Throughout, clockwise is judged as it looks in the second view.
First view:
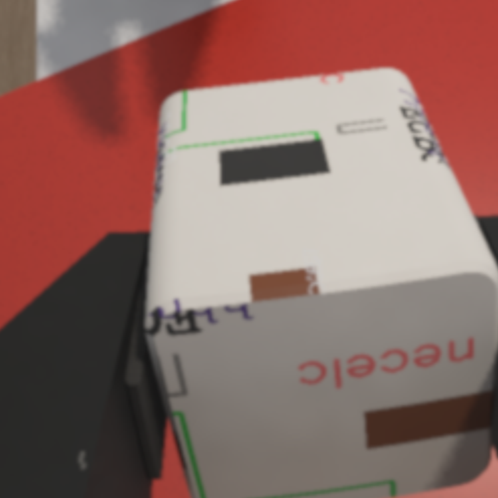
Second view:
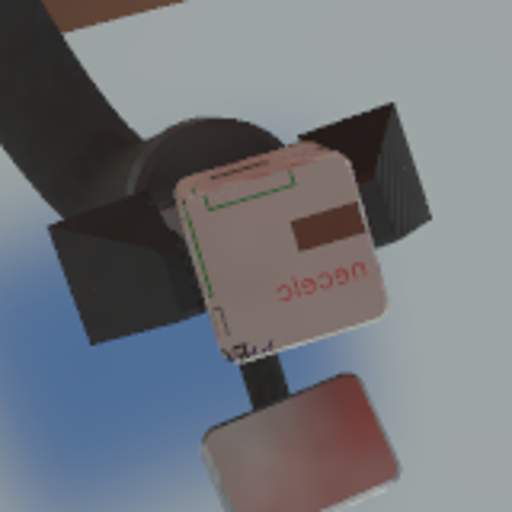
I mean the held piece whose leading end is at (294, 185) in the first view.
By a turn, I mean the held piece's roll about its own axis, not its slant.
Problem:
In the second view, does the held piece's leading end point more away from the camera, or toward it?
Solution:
Toward
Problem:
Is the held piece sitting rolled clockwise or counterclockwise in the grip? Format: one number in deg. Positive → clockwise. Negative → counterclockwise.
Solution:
+3
